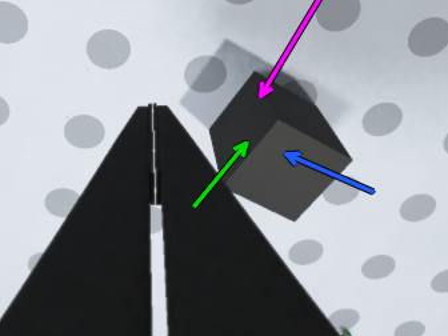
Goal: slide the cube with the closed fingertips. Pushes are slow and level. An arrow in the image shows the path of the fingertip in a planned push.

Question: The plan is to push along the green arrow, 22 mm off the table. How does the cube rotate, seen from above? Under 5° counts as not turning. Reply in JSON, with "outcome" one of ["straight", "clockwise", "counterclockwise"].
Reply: {"outcome": "clockwise"}
